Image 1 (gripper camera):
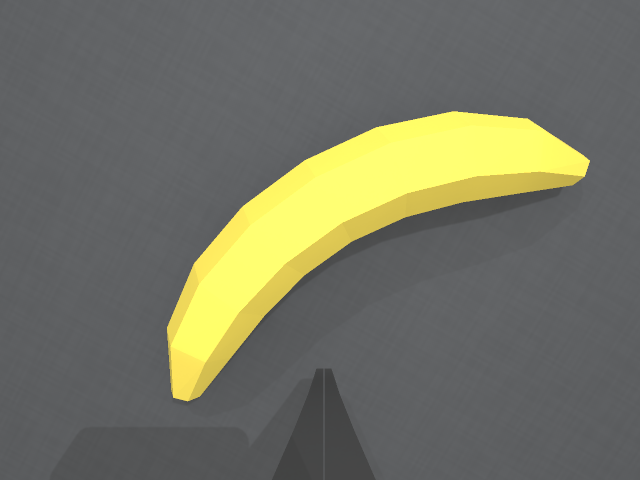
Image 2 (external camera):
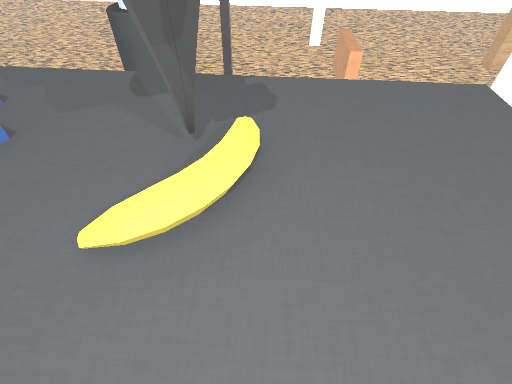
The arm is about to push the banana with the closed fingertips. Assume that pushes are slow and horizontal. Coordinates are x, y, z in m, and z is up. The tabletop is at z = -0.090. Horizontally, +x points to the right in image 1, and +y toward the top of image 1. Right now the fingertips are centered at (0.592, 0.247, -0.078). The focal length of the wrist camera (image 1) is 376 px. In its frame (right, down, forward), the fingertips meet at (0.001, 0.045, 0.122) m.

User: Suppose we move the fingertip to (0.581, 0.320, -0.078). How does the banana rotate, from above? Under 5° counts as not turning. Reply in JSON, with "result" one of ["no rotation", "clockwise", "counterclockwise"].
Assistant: {"result": "clockwise"}

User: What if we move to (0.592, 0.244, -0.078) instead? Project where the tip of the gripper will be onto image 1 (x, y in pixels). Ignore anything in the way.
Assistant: (323, 388)

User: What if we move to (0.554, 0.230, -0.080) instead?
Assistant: (211, 425)
